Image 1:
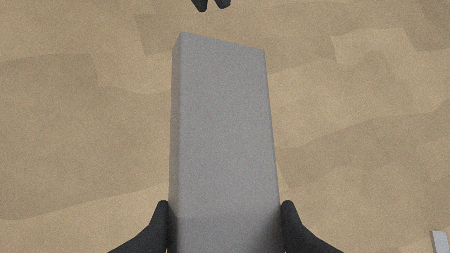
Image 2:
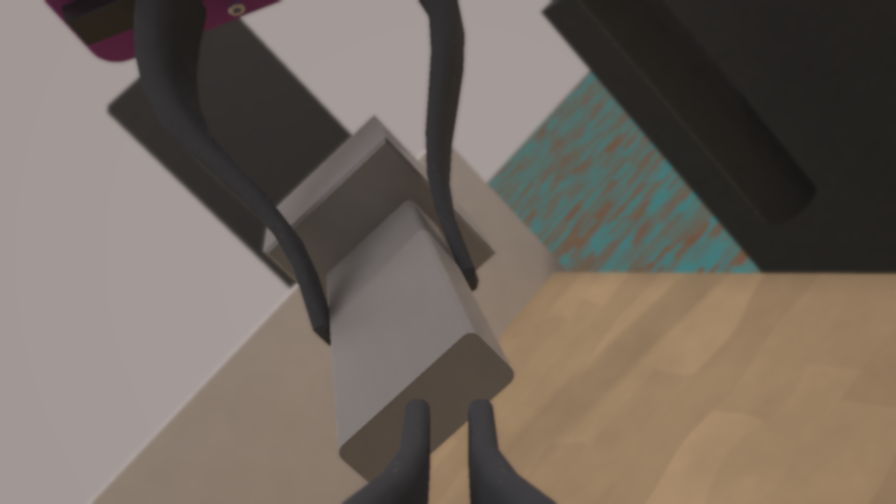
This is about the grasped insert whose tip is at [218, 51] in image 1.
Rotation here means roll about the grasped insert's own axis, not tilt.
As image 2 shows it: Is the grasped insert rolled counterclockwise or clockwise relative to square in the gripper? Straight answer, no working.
counterclockwise
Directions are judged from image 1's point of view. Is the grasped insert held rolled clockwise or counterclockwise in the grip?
clockwise
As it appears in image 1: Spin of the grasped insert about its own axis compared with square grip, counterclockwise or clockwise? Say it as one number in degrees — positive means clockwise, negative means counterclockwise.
22
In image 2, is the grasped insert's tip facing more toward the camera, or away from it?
toward
